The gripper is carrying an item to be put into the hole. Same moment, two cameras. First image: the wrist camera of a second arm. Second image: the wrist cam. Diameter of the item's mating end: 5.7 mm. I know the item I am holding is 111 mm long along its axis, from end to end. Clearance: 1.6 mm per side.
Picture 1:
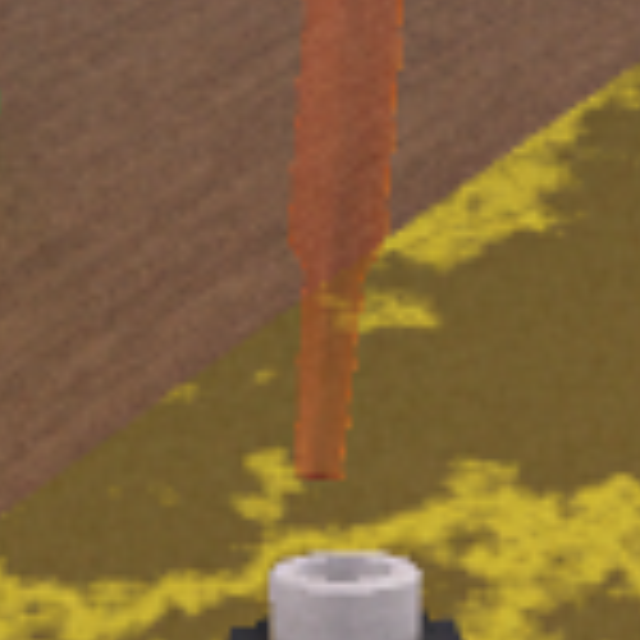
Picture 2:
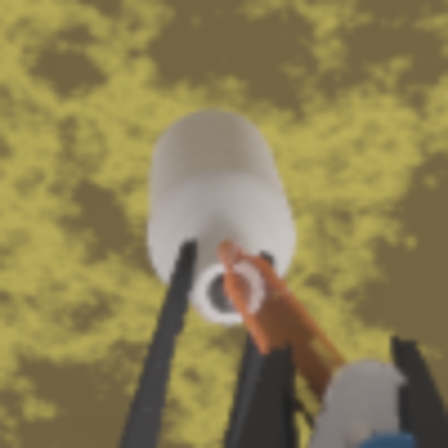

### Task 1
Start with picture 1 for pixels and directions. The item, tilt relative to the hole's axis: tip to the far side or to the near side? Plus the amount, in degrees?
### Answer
5 degrees to the near side
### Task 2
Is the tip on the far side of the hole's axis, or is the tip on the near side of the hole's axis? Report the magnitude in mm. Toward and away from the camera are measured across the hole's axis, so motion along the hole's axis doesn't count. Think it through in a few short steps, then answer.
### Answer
Picture 1: tip at [317, 476], hole at [344, 569]
Picture 2: tip at [228, 250], hole at [229, 292]
Let g be the gap along the axis, d the offset away from picture 1's camera, and s the offset to the right in picture 1
s ≈ -2.4 mm
In picture 1 it looks 8.7 mm out along the axis: 0.97 g + 0.24 d = 8.7
In picture 2 it looks -7.9 mm out along the axis: 0.33 g - 0.9 d + 0.29 s = -7.9
Solving: g = 6.4 mm, d = 10.4 mm
Final answer: 10.4 mm to the far side
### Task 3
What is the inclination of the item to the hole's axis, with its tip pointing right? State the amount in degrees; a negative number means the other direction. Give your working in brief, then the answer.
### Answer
Tip at [317, 476]
30 mm back along its center line: [342, 156]
If it were straight, that would be at [310, 155]
The difference has a component of 32.4 px right
At about 10.87 px/mm, that's 32.4 / 10.87 = 3.0 mm
Its rear end leans asin(3.0 / 30) = 6° that way, so its tip points left
Final answer: -6
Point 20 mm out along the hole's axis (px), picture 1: [341, 345]
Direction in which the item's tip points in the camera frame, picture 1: [-0.07, 0.98, 0.16]
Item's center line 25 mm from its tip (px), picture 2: [252, 284]
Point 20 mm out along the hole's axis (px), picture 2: [234, 329]
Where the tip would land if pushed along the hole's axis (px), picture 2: [227, 241]
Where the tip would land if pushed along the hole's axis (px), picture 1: [318, 542]
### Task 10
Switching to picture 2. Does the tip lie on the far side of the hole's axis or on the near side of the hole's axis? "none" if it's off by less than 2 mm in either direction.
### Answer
Near side
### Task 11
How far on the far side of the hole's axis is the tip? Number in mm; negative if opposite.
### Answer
-10.6
